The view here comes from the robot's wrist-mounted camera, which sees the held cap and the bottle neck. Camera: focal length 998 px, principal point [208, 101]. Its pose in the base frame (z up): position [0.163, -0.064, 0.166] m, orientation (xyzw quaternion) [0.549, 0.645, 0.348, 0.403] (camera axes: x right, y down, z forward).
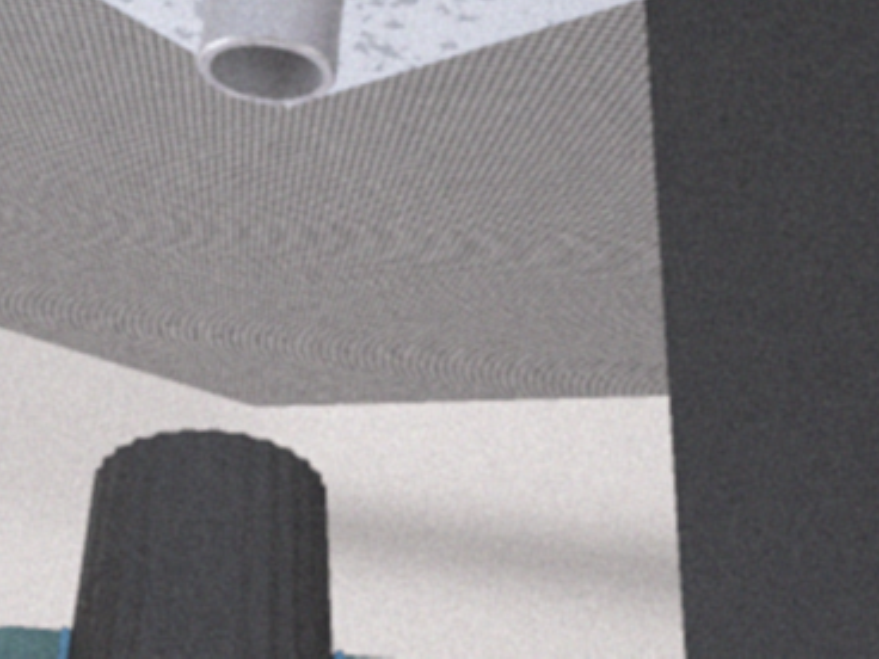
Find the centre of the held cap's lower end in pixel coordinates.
[209, 491]

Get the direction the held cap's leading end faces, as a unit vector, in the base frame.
[0.40, -0.05, -0.92]

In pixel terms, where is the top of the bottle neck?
[266, 73]

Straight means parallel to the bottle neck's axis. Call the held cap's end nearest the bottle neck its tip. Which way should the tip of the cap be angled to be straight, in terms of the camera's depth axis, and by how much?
Toward the camera, 23°

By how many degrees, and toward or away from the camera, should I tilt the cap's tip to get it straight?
23 degrees, toward the camera.

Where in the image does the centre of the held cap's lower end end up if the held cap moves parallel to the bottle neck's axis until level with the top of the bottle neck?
[260, 93]

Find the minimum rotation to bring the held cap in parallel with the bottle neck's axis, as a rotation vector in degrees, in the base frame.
[3, 23, 0]

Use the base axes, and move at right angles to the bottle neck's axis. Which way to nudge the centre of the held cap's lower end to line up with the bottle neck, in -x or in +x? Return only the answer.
-x

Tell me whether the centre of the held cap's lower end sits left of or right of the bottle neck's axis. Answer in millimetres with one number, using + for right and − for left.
-0.3

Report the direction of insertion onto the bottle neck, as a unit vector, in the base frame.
[0.00, 0.00, -1.00]

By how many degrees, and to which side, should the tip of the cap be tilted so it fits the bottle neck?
4° to the right

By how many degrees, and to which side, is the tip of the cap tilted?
4° to the left

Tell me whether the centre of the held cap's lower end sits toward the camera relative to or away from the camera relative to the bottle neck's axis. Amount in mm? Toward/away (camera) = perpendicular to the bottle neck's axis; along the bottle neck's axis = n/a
5.4 mm away

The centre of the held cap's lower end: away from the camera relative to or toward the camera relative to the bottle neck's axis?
Away

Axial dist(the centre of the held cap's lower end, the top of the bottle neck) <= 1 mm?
No

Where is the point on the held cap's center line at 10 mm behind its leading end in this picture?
[204, 593]
